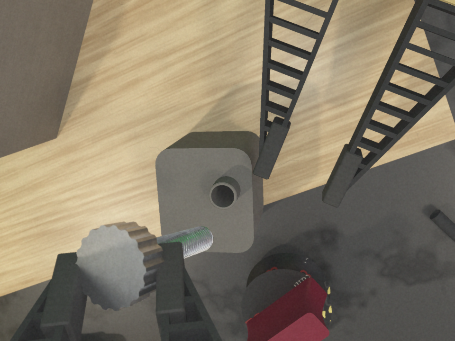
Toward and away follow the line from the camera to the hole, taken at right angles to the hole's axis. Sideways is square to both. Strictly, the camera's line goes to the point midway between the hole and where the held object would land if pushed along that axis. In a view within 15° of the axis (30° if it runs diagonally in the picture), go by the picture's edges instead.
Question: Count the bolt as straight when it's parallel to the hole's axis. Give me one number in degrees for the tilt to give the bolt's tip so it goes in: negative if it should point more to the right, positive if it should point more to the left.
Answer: +18.1°

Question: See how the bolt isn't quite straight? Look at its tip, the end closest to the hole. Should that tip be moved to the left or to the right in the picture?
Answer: Left

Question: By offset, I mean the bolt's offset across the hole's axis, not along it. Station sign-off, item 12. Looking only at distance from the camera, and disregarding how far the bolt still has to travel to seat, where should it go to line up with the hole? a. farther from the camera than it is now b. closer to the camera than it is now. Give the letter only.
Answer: b

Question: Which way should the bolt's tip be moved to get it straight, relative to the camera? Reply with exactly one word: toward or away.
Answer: toward
